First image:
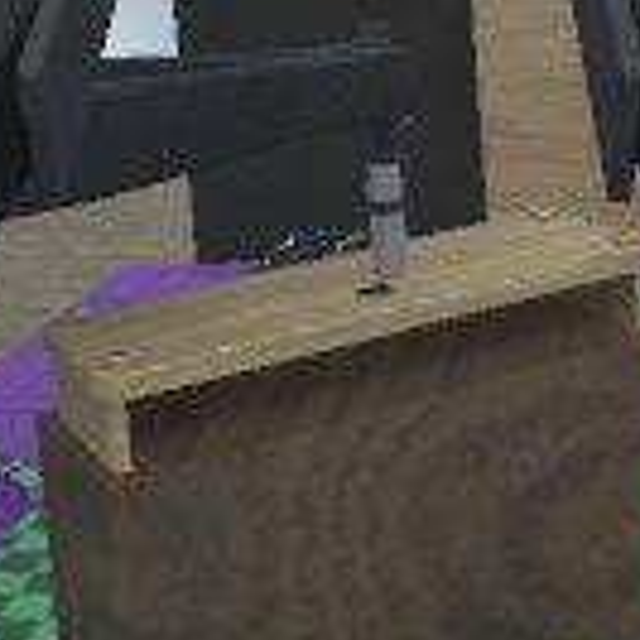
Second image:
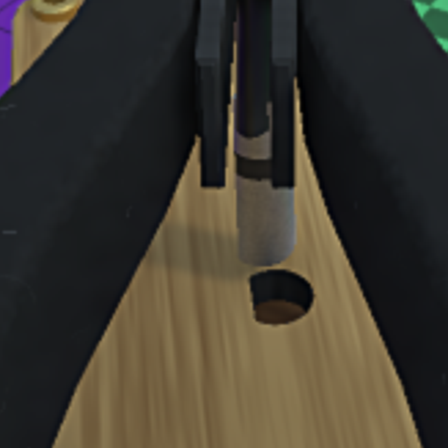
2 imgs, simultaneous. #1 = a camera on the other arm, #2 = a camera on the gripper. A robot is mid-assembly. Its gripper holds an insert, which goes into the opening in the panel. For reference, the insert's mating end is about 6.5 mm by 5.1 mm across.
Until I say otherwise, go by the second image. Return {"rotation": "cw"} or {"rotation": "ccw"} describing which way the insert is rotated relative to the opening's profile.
{"rotation": "cw"}
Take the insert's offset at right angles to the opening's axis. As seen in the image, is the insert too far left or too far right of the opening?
Too far left
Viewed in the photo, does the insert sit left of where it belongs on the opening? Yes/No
Yes
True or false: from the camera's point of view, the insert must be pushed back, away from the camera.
False
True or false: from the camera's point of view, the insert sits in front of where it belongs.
False
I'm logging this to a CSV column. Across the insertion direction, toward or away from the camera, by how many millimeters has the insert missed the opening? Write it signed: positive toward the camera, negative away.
-4.4
